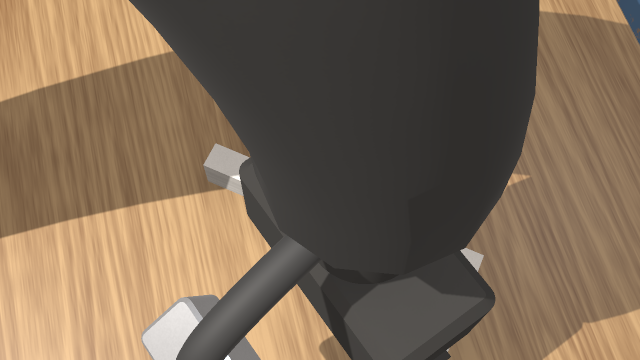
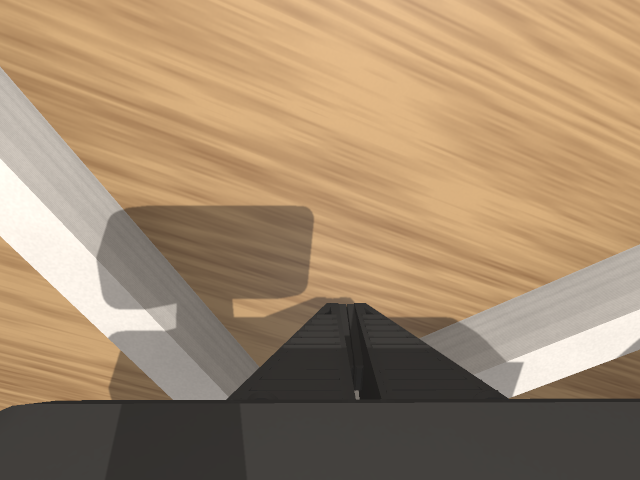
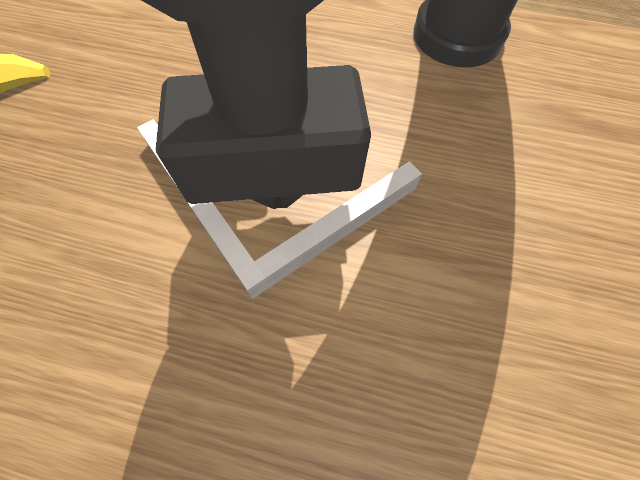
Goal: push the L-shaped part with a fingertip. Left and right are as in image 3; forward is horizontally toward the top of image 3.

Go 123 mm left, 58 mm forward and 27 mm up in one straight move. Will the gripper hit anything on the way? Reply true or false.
false
